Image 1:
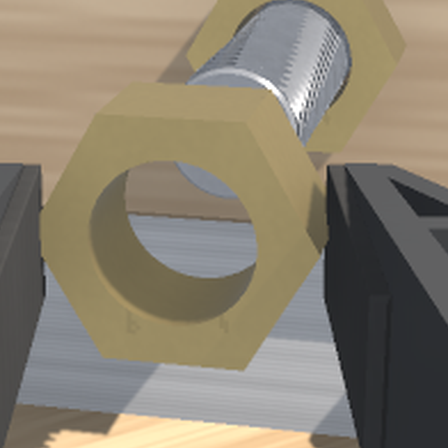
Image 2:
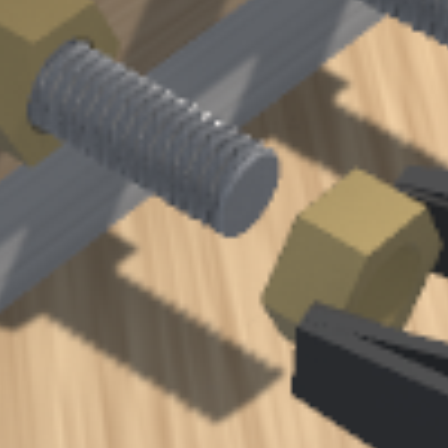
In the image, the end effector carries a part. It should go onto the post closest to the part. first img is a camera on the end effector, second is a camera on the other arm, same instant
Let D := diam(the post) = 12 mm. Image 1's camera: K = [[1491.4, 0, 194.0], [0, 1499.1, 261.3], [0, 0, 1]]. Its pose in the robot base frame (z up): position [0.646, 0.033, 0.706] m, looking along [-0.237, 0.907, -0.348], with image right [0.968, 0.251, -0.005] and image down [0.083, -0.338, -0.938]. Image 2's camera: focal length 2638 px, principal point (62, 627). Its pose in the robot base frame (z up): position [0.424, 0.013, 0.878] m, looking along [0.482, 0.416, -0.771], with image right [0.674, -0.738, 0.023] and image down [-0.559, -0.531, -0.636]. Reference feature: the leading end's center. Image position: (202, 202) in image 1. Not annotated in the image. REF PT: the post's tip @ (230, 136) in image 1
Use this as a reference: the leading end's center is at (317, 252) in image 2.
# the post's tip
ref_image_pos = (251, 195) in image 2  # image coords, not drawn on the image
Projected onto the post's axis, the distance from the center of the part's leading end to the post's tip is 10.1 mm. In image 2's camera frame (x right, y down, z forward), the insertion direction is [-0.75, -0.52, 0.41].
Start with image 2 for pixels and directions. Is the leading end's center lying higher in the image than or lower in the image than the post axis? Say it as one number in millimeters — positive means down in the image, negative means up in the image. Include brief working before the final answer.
Leading end at (317, 252), post at (251, 195)
Gap along the axis ≈ 10.1 mm
Pushed straight on, it lands at (249, 213)
Its miss has a component of 16.5 px down in the image
Scale that way ≈ 8.57 px/mm
Offset = 16.5 / 8.57 = 1.9 mm
Answer: 1.9
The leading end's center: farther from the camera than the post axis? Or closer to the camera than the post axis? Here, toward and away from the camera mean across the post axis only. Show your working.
Image 2: leading end at (317, 252), post at (251, 195)
Image 1: leading end at (202, 202), post at (230, 136)
Let g be the gap along the axis, d the offset away from image 2's camera, and s the offset downward in image 2
s ≈ 1.9 mm
In image 2 it looks 10.0 mm out along the axis: 0.9 g + 0.43 d = 10.0
In image 1 it looks 1.5 mm across the axis (right is positive): 0.98 d - 0.17 s = 1.5
Solving: g = 10.2 mm, d = 1.9 mm
Answer: Farther
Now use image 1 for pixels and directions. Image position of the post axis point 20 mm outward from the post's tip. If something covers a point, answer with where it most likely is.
(173, 208)
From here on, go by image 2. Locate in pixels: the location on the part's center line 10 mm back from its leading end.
(385, 292)
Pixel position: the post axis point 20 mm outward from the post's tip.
(387, 274)
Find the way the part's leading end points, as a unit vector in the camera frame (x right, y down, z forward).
[-0.75, -0.52, 0.40]
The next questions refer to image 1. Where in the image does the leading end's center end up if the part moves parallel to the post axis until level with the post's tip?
(228, 166)
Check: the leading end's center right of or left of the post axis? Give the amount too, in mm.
Left, 0.1 mm
